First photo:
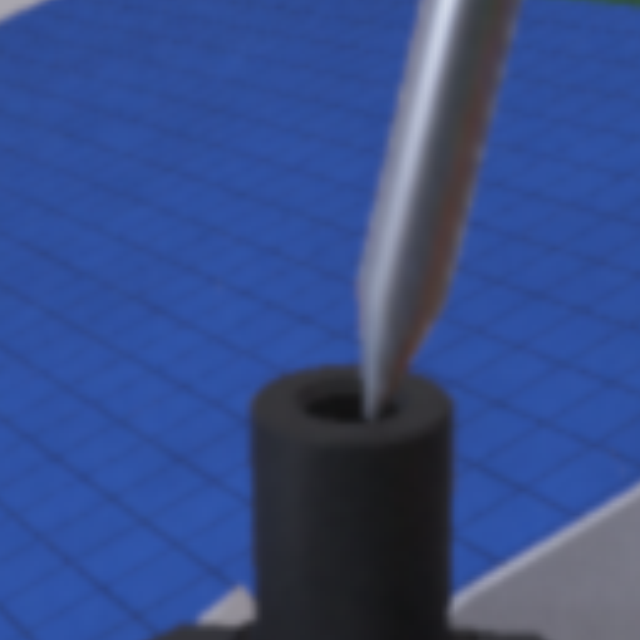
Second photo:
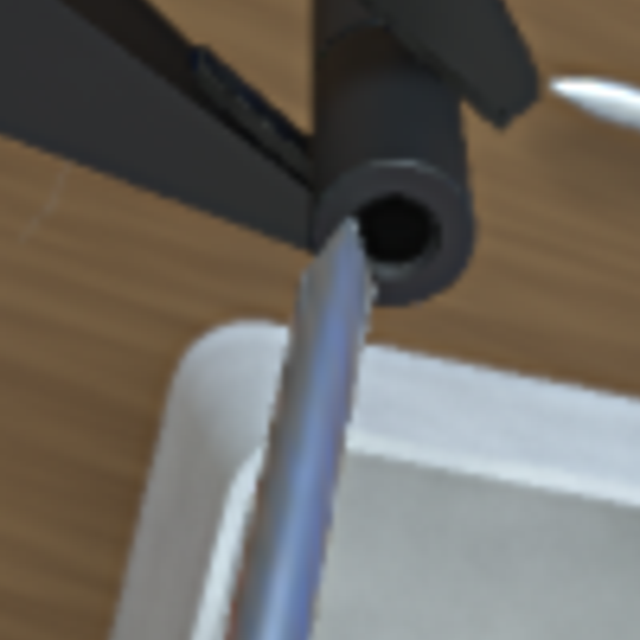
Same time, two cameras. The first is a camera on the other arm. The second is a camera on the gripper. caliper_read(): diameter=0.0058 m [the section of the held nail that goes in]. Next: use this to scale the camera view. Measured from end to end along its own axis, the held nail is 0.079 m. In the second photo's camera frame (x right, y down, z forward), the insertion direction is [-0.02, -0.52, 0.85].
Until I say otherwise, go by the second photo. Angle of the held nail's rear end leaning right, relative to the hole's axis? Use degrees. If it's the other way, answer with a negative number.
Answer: -8.0
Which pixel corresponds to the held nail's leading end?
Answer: (350, 220)
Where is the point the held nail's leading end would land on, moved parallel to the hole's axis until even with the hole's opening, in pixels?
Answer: (350, 219)
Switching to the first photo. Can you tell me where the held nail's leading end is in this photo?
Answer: (371, 417)
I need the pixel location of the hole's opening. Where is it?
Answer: (352, 399)
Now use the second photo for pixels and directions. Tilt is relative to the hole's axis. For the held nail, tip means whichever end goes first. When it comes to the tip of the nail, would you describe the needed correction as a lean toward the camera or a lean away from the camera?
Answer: Away
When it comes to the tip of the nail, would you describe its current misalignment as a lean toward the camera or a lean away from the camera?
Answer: Toward
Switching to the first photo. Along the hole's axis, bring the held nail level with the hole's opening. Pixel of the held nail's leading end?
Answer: (371, 421)
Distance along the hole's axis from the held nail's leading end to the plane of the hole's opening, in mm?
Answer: 0.2 mm
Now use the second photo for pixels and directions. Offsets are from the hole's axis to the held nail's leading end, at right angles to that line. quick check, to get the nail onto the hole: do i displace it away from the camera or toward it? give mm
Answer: away from the camera, 1.8 mm
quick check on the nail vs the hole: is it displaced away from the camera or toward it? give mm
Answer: toward the camera, 1.8 mm
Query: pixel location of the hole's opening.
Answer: (393, 236)
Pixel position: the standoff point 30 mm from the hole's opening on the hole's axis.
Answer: (405, 434)
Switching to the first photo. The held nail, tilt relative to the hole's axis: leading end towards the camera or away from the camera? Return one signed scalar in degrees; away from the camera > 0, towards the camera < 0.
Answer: -1.4
